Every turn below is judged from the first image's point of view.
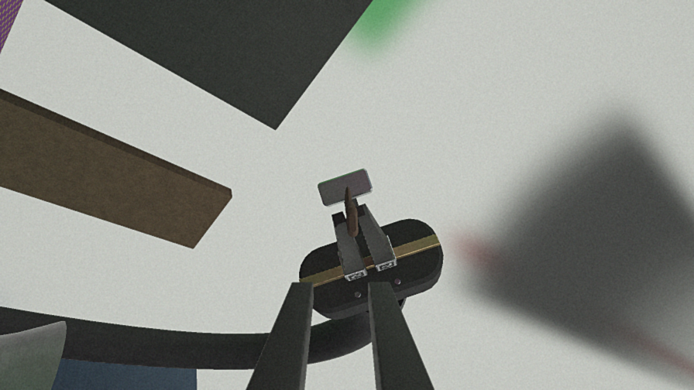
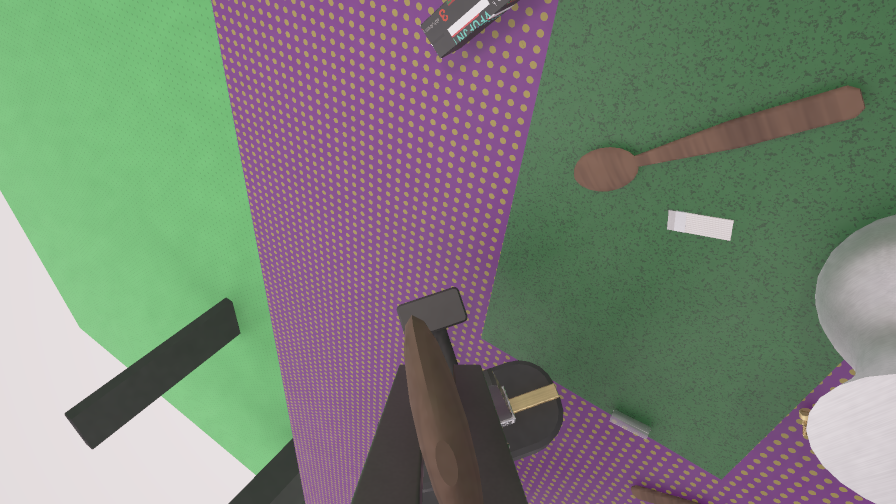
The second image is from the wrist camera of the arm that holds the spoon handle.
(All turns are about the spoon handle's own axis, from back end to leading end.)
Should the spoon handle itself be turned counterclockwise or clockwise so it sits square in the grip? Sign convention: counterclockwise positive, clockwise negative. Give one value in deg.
16
